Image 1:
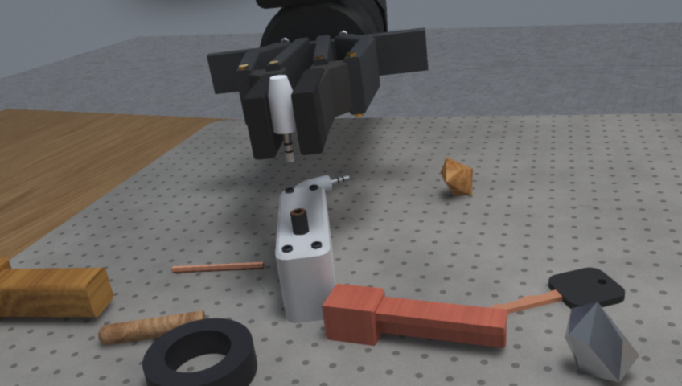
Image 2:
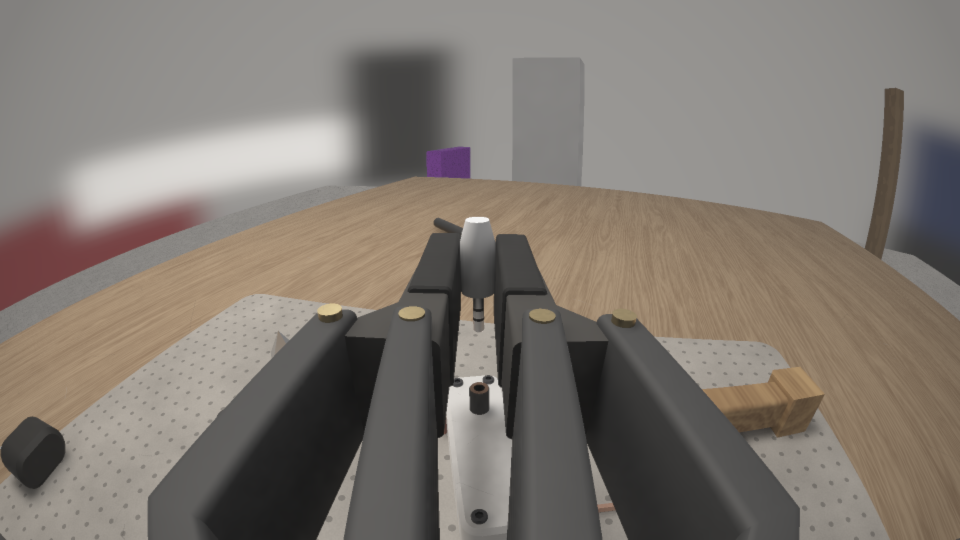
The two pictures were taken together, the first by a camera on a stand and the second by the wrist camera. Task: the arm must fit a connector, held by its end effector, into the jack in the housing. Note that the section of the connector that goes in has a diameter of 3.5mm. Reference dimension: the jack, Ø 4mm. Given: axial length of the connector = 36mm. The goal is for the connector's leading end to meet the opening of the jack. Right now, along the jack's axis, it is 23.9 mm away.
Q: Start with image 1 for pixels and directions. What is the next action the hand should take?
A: It's lined up and straight, so slide it straight in.
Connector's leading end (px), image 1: (290, 161)
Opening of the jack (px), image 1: (298, 211)
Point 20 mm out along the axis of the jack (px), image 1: (291, 169)
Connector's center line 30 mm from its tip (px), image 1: (280, 92)
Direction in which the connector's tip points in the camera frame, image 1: [0.10, 0.91, 0.40]
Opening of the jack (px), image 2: (479, 387)
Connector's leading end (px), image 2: (478, 330)
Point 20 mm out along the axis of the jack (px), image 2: (478, 340)
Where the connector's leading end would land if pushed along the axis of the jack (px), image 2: (479, 388)
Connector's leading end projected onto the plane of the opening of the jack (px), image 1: (298, 211)
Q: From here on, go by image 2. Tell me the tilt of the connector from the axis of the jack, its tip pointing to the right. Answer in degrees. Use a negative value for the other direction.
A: 0
